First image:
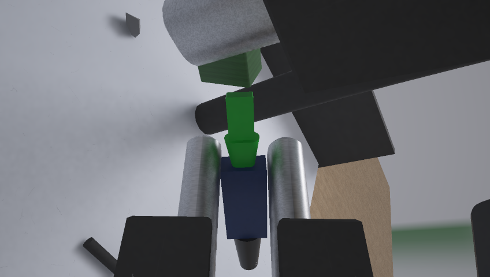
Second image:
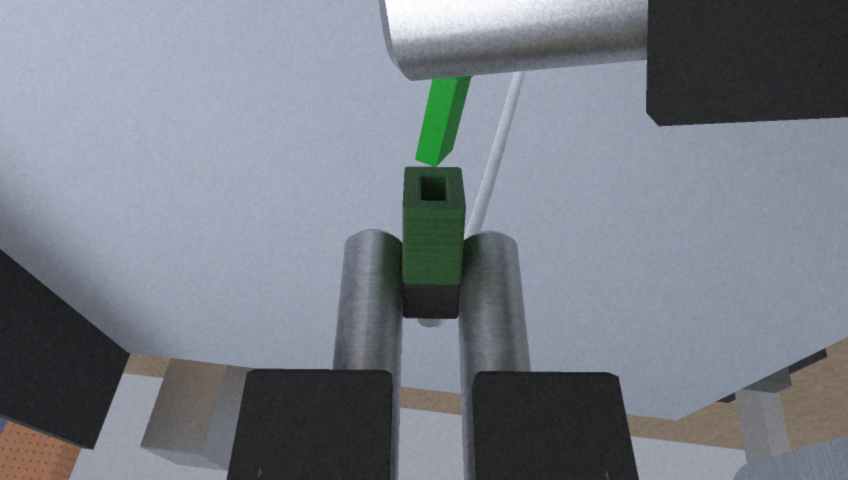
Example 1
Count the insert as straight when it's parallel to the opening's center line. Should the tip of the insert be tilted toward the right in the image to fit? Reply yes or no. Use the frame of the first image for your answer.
no

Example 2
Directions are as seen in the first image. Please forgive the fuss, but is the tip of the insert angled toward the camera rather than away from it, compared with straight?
No

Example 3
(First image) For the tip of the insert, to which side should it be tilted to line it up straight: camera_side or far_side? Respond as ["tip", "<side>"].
["tip", "camera_side"]

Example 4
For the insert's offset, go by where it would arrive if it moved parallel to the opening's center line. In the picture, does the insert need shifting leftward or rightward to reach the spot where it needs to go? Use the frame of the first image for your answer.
It needs shifting leftward.

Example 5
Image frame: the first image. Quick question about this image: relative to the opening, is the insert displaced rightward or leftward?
It's displaced rightward.

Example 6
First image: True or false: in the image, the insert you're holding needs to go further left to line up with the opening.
True
